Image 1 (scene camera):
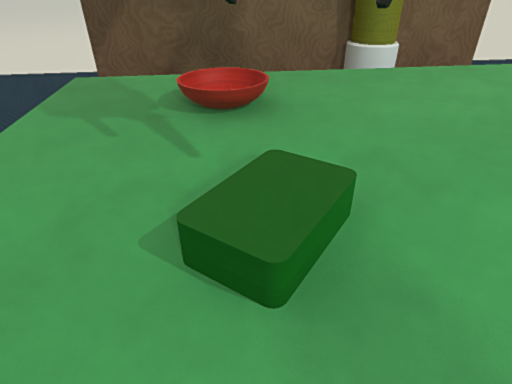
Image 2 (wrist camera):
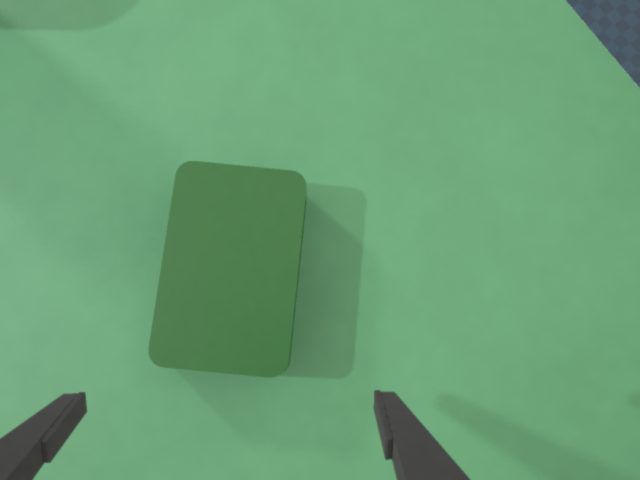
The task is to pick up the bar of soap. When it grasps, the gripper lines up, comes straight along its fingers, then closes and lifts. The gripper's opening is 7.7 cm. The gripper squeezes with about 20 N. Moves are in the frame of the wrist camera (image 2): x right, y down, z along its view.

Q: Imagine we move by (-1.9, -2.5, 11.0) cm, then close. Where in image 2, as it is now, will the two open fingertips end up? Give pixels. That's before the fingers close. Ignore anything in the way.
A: (145, 279) and (311, 279)

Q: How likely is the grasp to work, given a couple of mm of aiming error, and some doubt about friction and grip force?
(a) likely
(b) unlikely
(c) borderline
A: a
